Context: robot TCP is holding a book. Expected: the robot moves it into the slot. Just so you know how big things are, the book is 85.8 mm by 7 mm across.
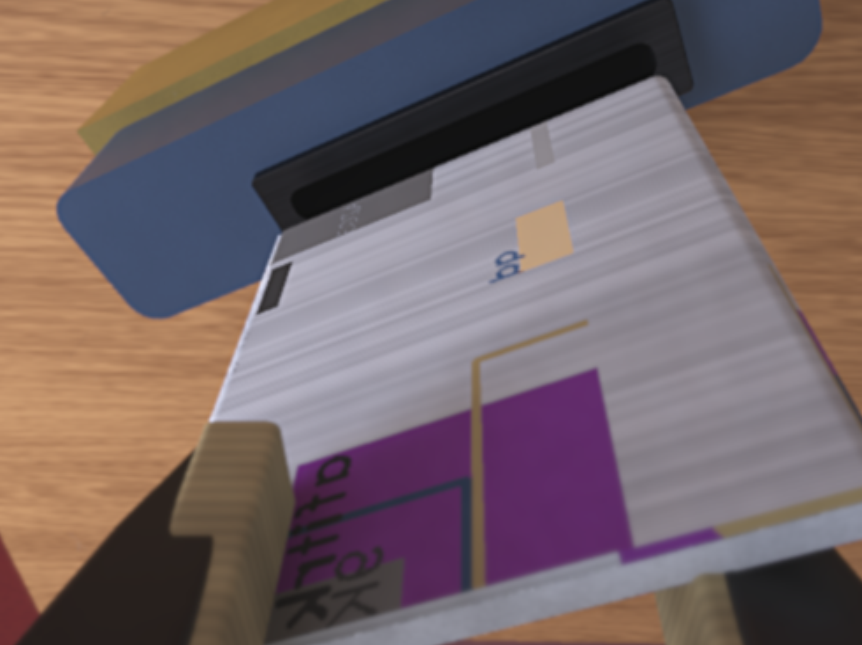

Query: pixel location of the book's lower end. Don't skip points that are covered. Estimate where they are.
(464, 171)
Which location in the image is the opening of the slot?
(463, 137)
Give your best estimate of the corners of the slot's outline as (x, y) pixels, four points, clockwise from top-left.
(287, 193), (646, 38), (657, 76), (306, 222)
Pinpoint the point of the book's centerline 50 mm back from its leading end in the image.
(464, 308)
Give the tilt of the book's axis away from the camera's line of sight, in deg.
24°
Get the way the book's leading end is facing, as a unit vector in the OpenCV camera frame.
[0.00, -0.63, 0.78]
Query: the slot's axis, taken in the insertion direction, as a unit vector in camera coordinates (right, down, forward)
[0.00, -0.63, 0.78]
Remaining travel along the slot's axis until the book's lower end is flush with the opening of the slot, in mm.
17.4 mm
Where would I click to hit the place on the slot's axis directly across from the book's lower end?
(463, 171)
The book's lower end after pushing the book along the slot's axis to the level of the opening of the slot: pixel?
(464, 137)
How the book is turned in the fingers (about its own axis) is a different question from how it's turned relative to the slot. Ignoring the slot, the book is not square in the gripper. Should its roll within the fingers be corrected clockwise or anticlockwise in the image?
Clockwise
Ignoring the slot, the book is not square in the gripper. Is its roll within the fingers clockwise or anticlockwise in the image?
Anticlockwise
